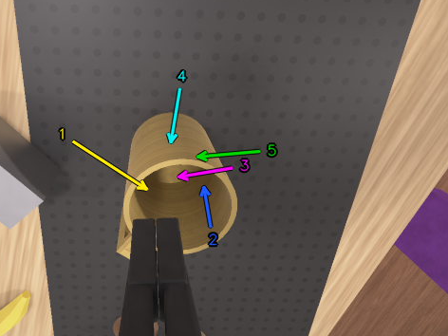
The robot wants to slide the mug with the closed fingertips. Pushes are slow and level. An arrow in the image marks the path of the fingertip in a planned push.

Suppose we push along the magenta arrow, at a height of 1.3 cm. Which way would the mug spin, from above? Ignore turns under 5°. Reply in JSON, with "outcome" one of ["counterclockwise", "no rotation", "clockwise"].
{"outcome": "clockwise"}
